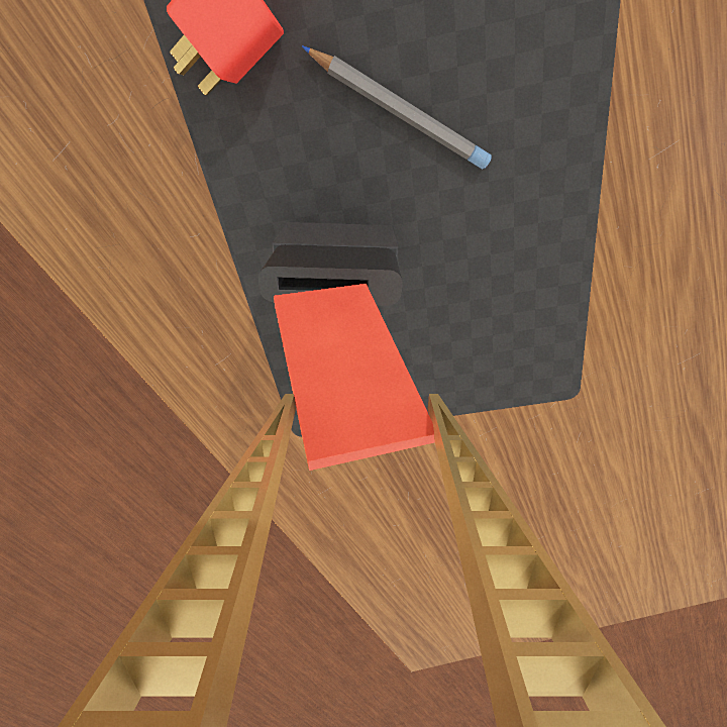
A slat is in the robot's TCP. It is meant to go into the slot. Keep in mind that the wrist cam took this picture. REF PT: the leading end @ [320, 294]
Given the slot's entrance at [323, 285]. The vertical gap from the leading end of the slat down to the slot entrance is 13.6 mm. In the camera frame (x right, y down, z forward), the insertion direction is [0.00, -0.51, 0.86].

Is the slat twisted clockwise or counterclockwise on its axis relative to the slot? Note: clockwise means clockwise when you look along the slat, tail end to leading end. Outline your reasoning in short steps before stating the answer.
Across its leading end, its midline runs from [274, 300] to [365, 288]
Matched to the slot, that would run from [273, 299] to [365, 289]
So it's rolled about 2° counterclockwise
Answer: Counterclockwise

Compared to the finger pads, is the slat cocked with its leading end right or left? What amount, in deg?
Left, 15 deg

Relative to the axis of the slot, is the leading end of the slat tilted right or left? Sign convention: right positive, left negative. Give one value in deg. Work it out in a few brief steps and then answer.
Leading end at [320, 294]
50 mm back along its center line: [343, 360]
If it were straight, that would be at [310, 338]
The difference has a component of 38.3 px right
At about 2.35 px/mm, that's 38.3 / 2.35 = 16.3 mm
Its tail end leans asin(16.3 / 50) = 19° that way, so its leading end points left
Answer: -19

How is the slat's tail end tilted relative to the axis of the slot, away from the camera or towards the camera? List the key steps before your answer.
Leading end at [320, 294]
50 mm back along its center line: [343, 360]
If it were straight, that would be at [310, 338]
The difference has a component of 18.8 px away from the camera
At about 2.05 px/mm, that's 18.8 / 2.05 = 9.2 mm
Its tail end leans asin(9.2 / 50) = 11° that way, so its leading end points towards the camera
Answer: Away

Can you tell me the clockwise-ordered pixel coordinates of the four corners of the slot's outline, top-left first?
[277, 277], [368, 280], [367, 292], [278, 289]

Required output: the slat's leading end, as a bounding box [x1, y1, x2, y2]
[273, 283, 365, 305]

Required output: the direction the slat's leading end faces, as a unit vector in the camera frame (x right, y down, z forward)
[-0.27, -0.70, 0.67]

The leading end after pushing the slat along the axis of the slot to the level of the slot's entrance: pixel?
[323, 285]
